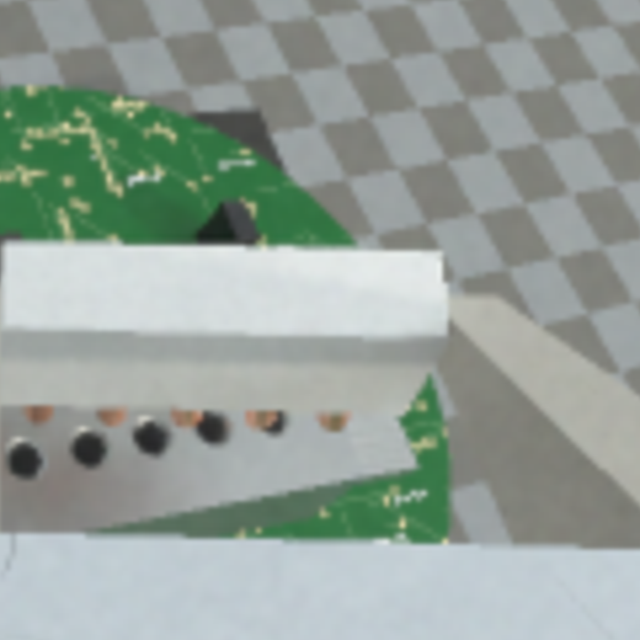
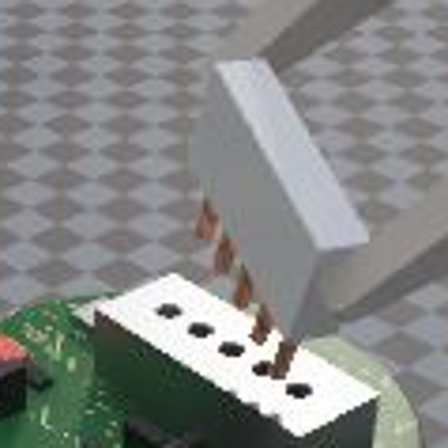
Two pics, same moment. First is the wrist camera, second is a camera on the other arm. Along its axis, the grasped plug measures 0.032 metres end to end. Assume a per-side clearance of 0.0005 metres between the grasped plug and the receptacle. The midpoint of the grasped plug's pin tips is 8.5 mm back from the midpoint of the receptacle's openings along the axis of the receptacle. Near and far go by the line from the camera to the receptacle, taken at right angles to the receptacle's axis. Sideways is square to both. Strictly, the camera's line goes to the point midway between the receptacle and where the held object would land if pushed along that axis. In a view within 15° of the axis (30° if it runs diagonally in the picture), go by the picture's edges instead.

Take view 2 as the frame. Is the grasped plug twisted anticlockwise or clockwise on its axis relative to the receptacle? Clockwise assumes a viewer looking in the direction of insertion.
Clockwise
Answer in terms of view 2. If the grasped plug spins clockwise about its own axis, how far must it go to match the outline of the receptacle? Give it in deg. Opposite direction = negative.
-18
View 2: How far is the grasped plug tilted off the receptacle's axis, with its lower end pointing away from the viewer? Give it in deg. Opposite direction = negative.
14
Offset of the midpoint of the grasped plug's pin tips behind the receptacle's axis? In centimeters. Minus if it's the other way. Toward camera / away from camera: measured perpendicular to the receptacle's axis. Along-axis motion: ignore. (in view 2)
0.07
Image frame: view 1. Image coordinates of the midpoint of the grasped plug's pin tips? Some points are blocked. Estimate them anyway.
[185, 414]
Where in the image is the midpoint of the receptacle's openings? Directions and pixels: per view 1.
[152, 436]
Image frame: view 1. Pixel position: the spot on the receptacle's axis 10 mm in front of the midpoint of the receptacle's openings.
[187, 400]
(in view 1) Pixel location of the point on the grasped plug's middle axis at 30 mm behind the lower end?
[219, 297]
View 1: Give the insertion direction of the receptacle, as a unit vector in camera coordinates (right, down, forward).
[-0.29, 0.52, 0.80]
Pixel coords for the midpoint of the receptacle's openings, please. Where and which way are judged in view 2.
[232, 349]
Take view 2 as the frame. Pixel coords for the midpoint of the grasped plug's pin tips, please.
[239, 302]
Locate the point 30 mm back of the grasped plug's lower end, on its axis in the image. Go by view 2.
[288, 160]
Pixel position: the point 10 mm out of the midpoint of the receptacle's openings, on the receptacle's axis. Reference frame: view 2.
[235, 296]
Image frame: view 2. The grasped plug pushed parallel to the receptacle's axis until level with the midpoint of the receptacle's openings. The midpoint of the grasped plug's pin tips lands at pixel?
[236, 347]
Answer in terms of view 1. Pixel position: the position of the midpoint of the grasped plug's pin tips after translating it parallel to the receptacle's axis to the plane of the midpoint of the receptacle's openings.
[155, 445]
